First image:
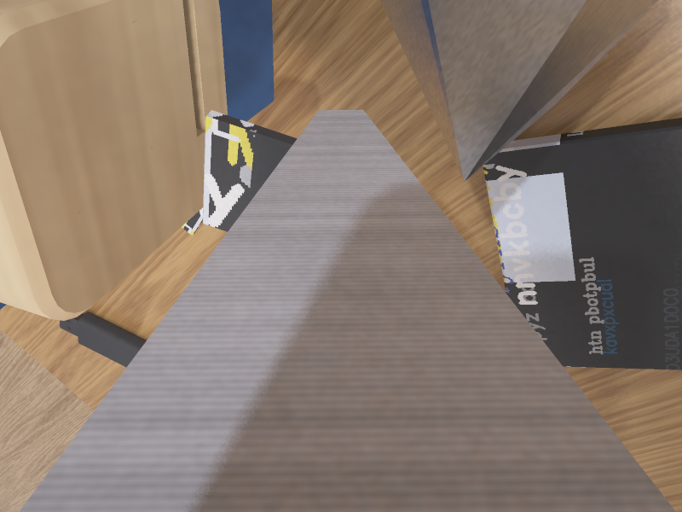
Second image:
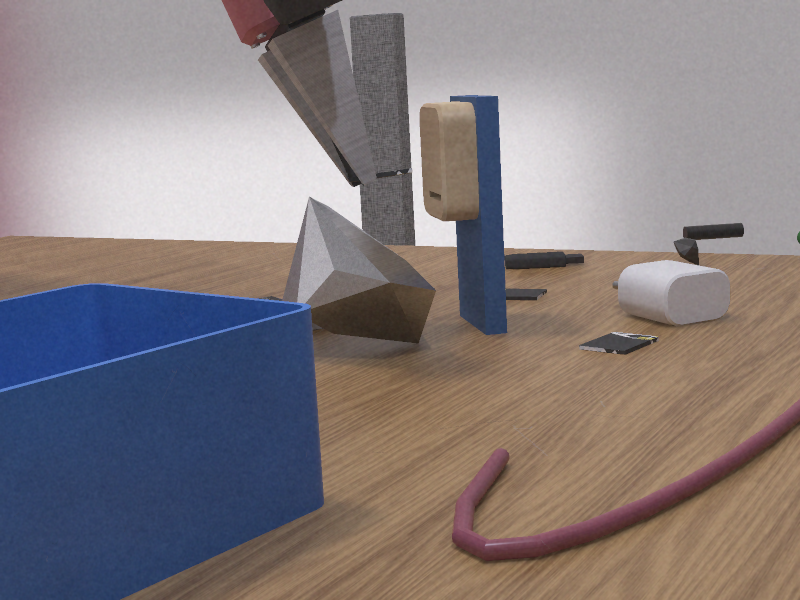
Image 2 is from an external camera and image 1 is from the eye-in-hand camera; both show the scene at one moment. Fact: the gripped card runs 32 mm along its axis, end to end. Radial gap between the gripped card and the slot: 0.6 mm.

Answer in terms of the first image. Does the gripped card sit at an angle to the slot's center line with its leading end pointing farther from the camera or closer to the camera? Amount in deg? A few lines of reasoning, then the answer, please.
Leading end at (206, 170)
10 mm back along its center line: (258, 188)
If it were straight, that would be at (256, 182)
The difference has a component of 4.1 px farther from the camera
At about 2.43 px/mm, that's 4.1 / 2.43 = 1.7 mm
Its back end leans asin(1.7 / 10) = 10° that way, so its leading end points closer to the camera
Answer: 10° closer
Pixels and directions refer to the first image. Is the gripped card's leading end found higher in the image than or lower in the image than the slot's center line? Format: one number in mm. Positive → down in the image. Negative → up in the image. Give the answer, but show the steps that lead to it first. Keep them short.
Leading end at (206, 170), slot at (195, 70)
Gap along the axis ≈ 8.4 mm
Pushed straight in, it lands at (165, 161)
Its miss has a component of 95.0 px down in the image
Scale that way ≈ 5.53 px/mm
Offset = 95.0 / 5.53 = 17.2 mm
Answer: +17.2
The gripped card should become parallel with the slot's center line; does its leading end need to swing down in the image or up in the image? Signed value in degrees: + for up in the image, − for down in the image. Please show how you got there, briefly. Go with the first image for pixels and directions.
Leading end at (206, 170)
10 mm back along its center line: (258, 188)
If it were straight, that would be at (256, 182)
The difference has a component of 6.7 px down in the image
At about 5.69 px/mm, that's 6.7 / 5.69 = 1.2 mm
Its back end leans asin(1.2 / 10) = 7° that way, so its leading end points up in the image
Answer: -7
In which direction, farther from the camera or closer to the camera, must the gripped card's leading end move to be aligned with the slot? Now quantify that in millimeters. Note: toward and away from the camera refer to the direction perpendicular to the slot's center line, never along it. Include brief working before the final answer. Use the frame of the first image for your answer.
The first image: leading end at (206, 170), slot at (195, 70)
The second image: leading end at (412, 170), slot at (435, 196)
Let g be the gap along the axis, d the offset away from the first image's camera, and s the offset downward in the first image
s ≈ 17.2 mm
In the first image it looks 3.6 mm out along the axis: 0.85 g + 0.52 d - 0.04 s = 3.6
In the second image it looks -13.7 mm across the axis (down is positive): 0.84 d - 0.54 s = -13.7
Solving: g = 8.3 mm, d = -5.3 mm
Answer: 5.3 mm farther
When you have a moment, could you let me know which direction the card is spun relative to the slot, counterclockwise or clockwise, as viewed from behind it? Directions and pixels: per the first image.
Counterclockwise
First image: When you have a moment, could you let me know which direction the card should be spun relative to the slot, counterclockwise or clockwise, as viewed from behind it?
Clockwise
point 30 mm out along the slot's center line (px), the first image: (346, 97)
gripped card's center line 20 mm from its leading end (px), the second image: (372, 176)
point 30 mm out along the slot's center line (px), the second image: (376, 200)
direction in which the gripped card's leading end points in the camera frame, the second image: [0.99, -0.15, -0.01]
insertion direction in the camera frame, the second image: [0.98, -0.09, 0.19]
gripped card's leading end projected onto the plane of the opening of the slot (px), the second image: (428, 169)
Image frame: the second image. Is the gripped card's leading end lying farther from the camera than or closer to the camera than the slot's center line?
farther
